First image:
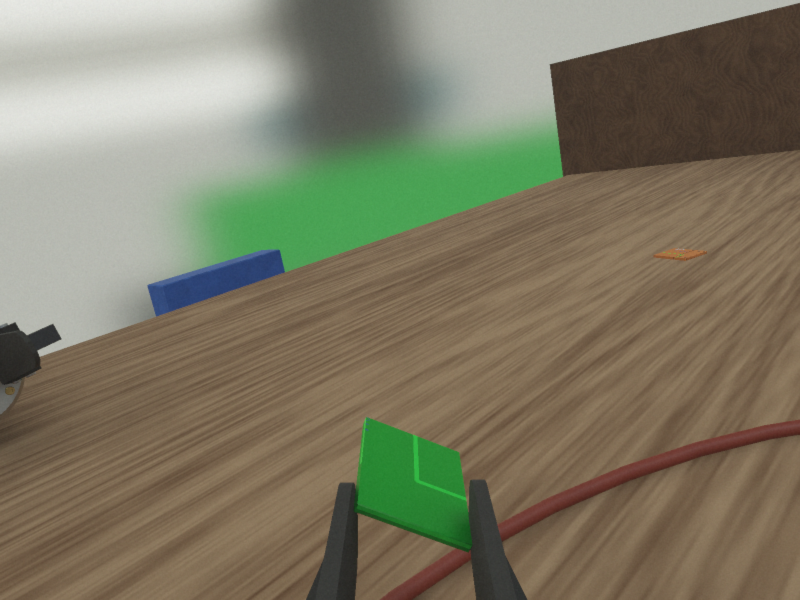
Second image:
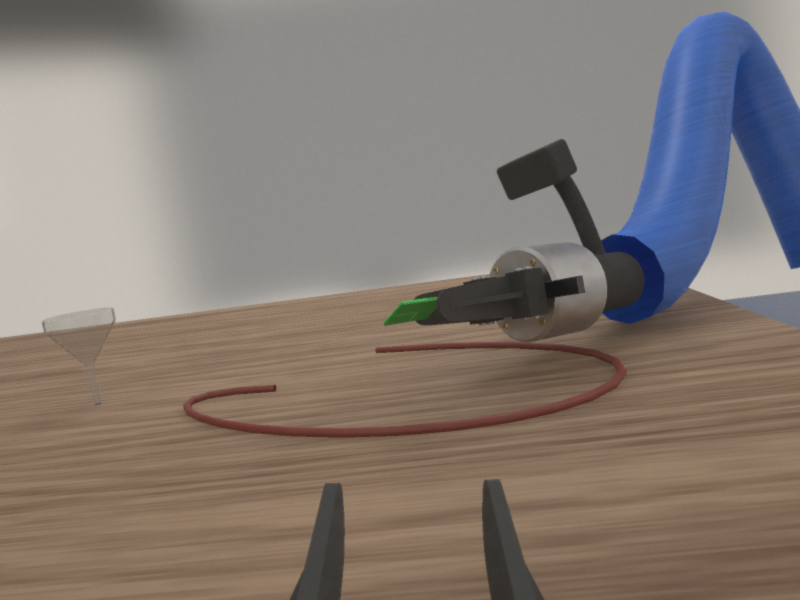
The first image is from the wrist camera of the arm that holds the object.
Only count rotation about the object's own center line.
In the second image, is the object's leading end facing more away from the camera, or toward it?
Toward
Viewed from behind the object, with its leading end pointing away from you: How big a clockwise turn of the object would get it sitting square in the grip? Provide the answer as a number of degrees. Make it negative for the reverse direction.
-25
